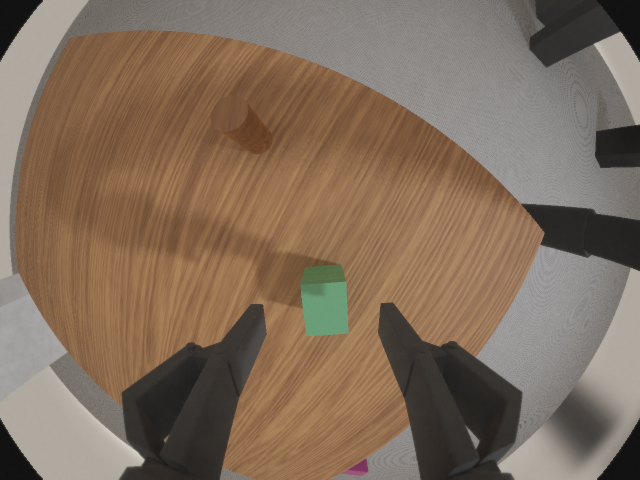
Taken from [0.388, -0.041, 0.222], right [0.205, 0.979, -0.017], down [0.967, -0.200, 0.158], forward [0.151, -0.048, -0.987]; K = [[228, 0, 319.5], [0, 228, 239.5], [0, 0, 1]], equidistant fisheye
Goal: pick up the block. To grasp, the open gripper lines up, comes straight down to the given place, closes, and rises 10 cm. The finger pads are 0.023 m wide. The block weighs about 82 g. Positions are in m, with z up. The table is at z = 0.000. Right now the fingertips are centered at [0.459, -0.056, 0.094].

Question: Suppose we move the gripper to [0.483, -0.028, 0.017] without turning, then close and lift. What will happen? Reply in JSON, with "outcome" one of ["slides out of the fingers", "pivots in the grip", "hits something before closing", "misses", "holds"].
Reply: {"outcome": "hits something before closing"}

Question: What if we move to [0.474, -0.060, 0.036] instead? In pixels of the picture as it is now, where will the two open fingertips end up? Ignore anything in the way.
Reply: [281, 304] and [362, 303]

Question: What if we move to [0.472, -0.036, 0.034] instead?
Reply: [306, 296] and [387, 294]
